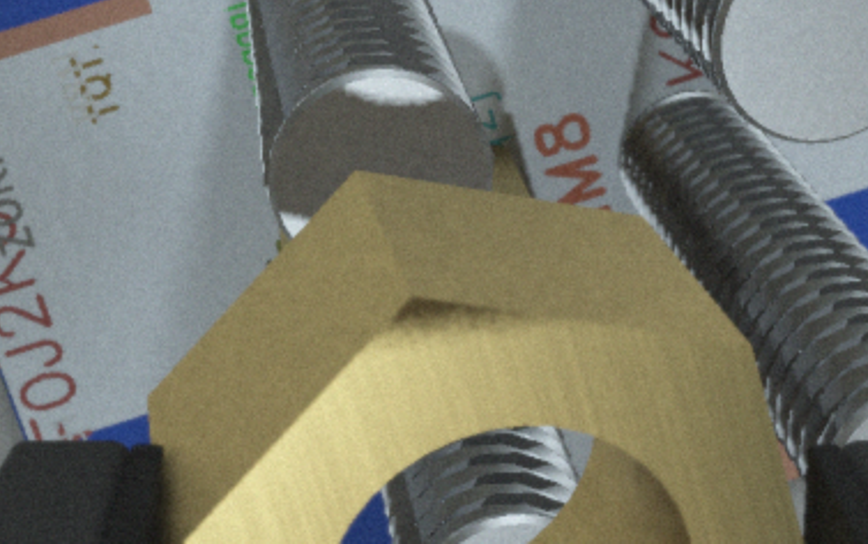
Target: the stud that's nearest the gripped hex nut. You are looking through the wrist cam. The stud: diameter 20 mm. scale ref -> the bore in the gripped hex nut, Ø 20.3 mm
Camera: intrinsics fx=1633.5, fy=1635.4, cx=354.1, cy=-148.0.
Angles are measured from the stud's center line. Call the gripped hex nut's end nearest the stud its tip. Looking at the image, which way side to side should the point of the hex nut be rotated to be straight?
Right
